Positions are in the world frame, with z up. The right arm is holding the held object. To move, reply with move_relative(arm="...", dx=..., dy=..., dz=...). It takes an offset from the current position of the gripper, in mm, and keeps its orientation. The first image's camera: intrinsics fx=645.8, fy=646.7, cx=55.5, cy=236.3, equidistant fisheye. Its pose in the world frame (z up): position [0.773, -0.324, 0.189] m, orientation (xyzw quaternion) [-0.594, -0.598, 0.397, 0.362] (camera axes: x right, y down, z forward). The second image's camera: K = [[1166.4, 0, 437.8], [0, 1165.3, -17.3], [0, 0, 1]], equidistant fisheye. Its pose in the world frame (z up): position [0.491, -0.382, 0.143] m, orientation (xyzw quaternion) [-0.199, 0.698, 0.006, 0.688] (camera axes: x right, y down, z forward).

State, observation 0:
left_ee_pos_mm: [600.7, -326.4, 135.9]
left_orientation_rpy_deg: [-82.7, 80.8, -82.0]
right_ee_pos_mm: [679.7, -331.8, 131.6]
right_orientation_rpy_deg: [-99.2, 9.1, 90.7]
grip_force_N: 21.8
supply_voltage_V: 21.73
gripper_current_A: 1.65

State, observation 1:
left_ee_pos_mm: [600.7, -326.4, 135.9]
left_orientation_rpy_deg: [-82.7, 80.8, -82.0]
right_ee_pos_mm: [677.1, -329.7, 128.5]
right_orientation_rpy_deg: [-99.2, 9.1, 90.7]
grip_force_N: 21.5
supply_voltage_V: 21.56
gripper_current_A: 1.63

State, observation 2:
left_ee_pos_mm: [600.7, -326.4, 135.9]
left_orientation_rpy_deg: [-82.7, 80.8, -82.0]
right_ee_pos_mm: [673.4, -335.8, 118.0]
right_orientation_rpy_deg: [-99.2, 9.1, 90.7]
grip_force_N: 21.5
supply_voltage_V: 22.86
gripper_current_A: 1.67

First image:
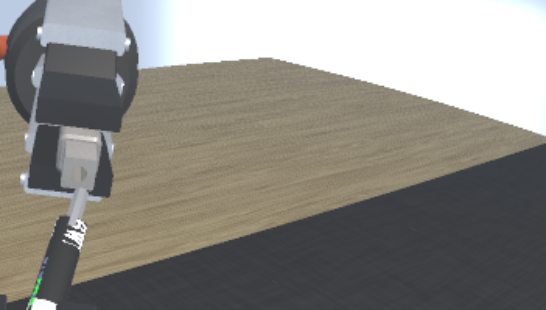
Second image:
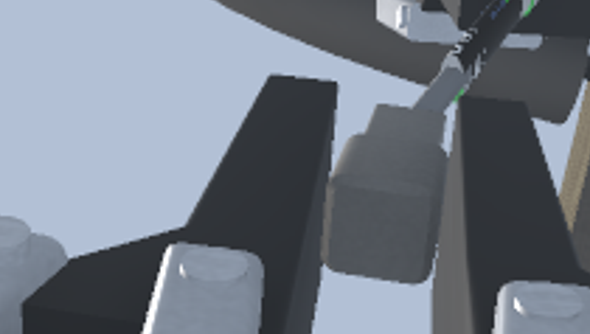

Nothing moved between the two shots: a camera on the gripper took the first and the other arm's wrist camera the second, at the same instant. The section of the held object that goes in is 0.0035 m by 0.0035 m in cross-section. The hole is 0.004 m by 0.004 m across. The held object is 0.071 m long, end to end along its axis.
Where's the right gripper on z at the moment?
118.0
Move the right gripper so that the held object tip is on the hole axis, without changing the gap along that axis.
move_relative(arm="right", dx=0.1, dy=-0.5, dz=0.9)
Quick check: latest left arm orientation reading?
[-82.7, 80.8, -82.0]
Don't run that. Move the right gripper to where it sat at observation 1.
move_relative(arm="right", dx=3.7, dy=6.1, dz=10.5)
